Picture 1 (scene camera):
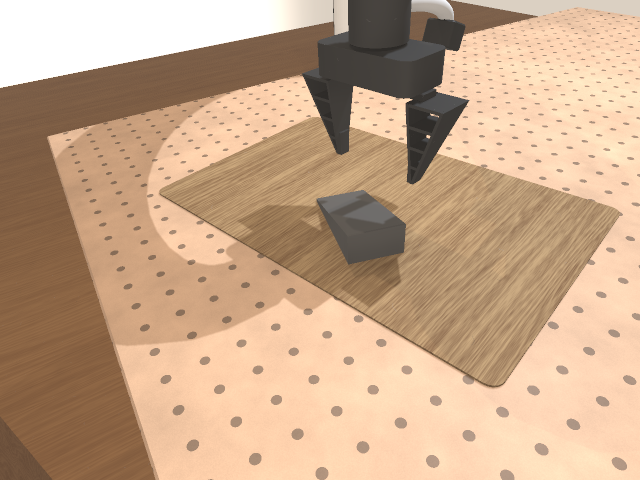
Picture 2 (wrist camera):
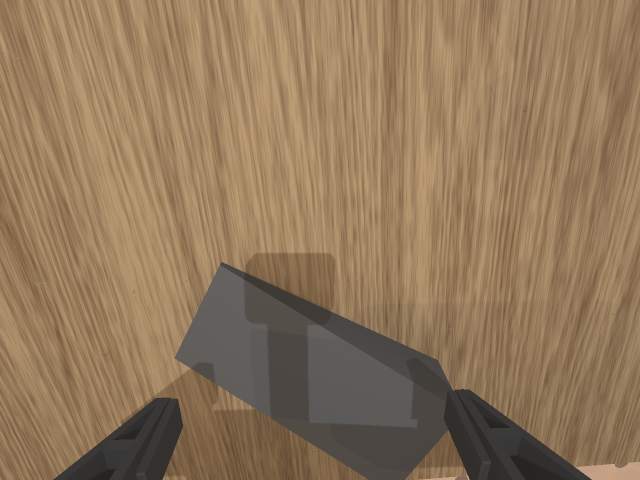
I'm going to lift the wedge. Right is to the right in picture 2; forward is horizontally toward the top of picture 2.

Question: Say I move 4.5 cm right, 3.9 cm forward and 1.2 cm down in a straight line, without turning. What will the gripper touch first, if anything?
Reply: Nothing
